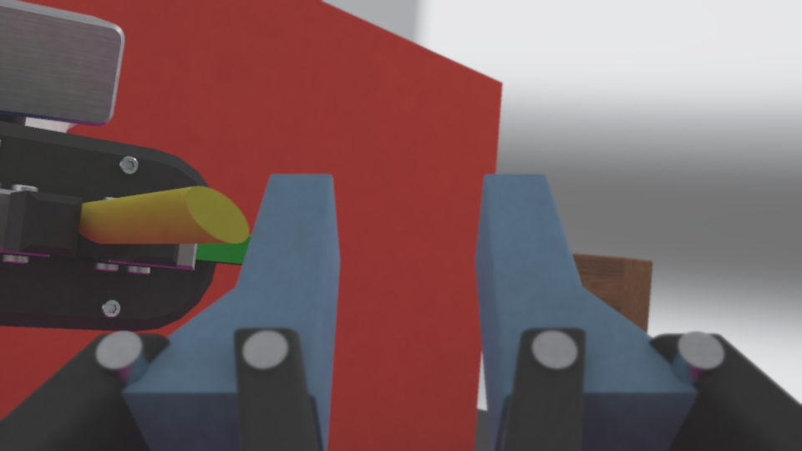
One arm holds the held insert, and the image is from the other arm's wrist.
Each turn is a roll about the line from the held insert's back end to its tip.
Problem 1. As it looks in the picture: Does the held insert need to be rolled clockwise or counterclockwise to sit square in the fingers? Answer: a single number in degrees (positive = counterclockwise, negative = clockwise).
30.0
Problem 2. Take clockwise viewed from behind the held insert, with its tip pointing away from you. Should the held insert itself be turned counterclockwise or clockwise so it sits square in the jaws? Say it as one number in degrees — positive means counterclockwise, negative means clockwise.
-30.0
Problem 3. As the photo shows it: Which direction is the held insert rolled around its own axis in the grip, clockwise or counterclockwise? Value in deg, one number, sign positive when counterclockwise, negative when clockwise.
-30.0
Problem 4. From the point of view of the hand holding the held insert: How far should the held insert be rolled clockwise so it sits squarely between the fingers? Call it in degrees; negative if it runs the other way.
30.0
